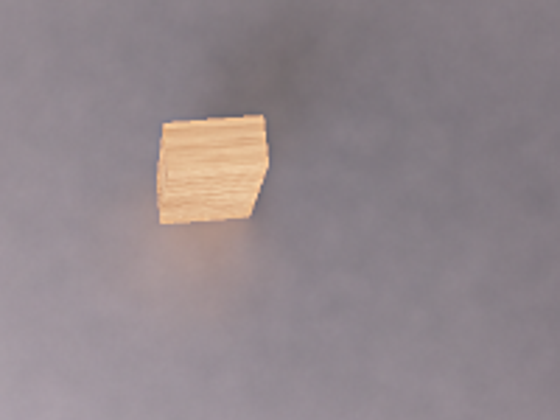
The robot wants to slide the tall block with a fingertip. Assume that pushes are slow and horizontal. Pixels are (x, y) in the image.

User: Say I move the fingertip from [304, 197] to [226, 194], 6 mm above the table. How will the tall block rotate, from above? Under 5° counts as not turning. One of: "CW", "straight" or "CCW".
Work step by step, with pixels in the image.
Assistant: In the image, it goes mostly left.
The center of mass is at [209, 172]. Projected to the push's height, it's at [204, 194].
The push's line passes through the center of mass.
Pushing left, through the center of mass, slides it with almost no turn.
Answer: straight
